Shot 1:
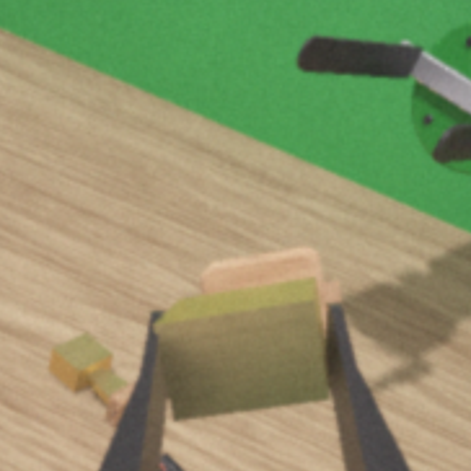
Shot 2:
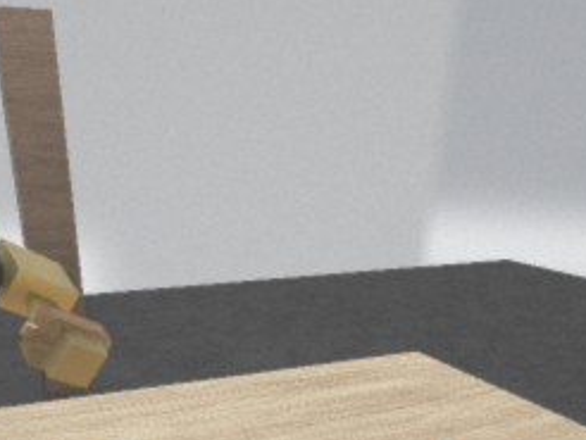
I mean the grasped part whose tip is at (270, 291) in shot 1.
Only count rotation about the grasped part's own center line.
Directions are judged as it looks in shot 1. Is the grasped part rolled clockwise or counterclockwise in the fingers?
Counterclockwise
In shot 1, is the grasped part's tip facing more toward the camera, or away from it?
Away
